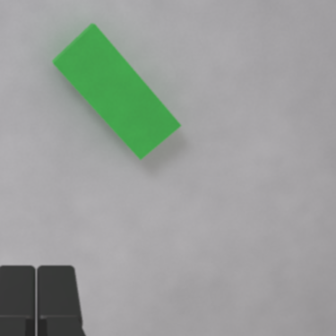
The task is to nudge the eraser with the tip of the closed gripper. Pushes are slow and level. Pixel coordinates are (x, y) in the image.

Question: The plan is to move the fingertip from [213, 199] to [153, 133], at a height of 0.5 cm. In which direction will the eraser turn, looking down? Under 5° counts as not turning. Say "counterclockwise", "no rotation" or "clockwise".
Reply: no rotation
